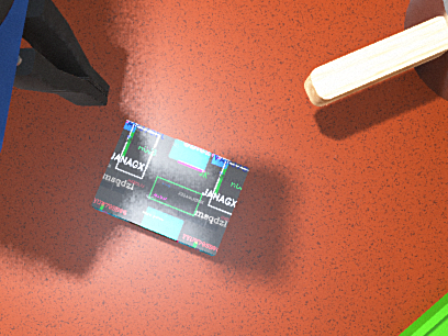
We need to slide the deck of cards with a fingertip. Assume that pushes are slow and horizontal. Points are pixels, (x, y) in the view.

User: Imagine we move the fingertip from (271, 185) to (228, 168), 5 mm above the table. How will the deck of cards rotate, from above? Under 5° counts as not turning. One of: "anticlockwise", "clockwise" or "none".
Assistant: anticlockwise
